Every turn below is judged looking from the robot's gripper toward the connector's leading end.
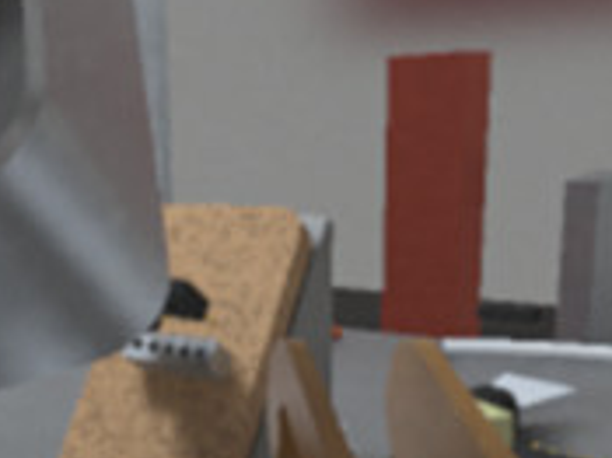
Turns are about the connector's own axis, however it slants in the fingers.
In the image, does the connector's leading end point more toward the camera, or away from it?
away
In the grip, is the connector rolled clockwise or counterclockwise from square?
clockwise
